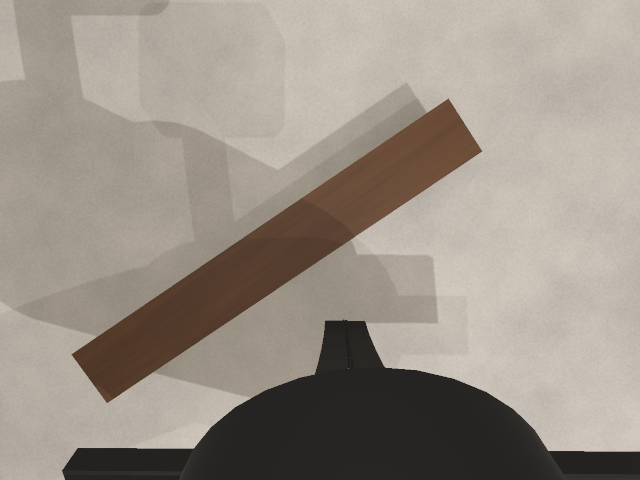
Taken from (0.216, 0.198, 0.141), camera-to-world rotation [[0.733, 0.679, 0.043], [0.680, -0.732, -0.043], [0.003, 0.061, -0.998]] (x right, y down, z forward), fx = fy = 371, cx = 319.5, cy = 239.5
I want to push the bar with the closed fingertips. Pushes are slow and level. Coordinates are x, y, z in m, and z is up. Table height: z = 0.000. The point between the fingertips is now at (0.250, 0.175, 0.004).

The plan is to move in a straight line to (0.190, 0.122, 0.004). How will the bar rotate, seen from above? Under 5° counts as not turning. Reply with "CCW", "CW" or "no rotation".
CW

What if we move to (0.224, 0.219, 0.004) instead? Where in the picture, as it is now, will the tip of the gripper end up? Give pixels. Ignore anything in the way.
(374, 190)
